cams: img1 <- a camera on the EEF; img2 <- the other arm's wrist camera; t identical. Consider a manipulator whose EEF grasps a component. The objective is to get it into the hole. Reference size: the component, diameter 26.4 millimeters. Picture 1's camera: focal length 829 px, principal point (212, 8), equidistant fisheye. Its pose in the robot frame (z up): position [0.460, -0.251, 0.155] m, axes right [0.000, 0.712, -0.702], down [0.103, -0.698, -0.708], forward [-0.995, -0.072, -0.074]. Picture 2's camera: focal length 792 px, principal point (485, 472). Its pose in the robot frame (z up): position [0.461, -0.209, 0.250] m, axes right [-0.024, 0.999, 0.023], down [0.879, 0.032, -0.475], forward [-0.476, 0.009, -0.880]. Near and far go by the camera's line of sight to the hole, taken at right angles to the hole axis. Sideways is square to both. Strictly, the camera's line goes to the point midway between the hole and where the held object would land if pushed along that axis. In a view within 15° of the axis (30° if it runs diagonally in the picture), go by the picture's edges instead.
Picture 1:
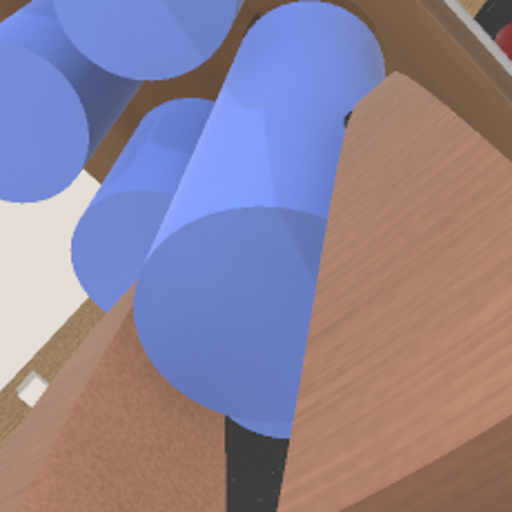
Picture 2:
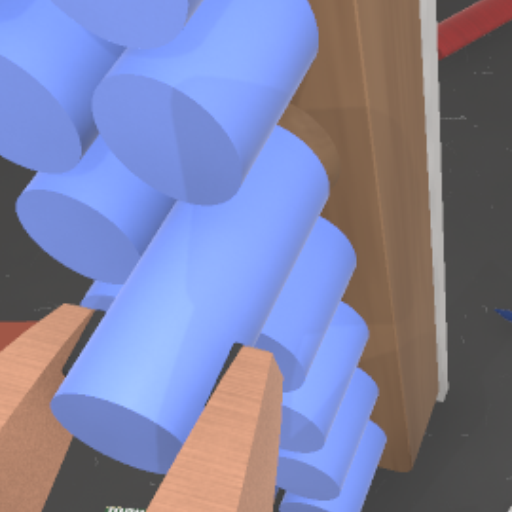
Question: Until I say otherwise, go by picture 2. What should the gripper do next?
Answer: It's lined up and straight, so guide it straight in.
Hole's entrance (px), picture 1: (311, 60)
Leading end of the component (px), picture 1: (309, 73)
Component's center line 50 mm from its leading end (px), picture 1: (287, 212)
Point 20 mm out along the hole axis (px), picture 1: (305, 100)
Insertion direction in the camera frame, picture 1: [0.16, -0.26, 0.95]
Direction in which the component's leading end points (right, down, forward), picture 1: [0.16, -0.26, 0.95]
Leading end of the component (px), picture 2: (273, 170)
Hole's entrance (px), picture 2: (284, 149)
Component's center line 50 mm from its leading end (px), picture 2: (177, 341)
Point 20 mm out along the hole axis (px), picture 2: (250, 210)
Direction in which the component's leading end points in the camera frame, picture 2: [0.25, -0.85, 0.47]
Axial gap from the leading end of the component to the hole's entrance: 7 mm
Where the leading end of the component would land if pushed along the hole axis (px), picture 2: (284, 149)
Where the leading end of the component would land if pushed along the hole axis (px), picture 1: (311, 60)

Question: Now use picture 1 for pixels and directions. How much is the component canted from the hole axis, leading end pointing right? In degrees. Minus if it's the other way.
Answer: 0.1
